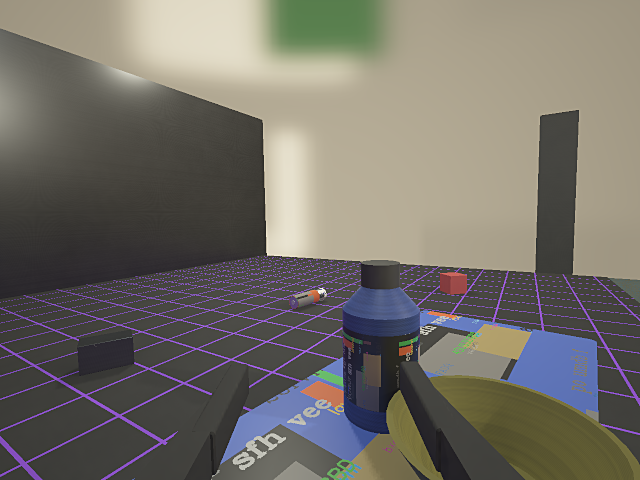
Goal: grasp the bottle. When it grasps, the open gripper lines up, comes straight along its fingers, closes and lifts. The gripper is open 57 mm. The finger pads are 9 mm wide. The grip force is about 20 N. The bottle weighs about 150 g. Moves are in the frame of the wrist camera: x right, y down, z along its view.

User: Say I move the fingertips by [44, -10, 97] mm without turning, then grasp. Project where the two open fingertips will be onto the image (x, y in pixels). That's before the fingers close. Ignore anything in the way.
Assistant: [345, 303] and [430, 301]

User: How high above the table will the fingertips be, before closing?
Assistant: 87 mm

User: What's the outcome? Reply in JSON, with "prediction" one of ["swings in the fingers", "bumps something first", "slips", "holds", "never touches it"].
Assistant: {"prediction": "slips"}

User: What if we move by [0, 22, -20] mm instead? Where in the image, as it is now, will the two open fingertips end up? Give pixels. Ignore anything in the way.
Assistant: [235, 475] and [415, 472]

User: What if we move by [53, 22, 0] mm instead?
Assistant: [390, 437] and [541, 435]

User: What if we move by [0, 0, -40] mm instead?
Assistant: [214, 446] and [438, 442]

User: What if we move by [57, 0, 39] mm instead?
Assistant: [380, 345] and [495, 343]

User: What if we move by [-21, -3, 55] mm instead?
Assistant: [233, 331] and [337, 329]

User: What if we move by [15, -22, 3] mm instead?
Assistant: [288, 317] and [436, 315]

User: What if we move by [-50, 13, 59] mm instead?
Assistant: [182, 356] and [283, 355]

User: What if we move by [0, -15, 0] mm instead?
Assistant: [249, 339] and [399, 337]
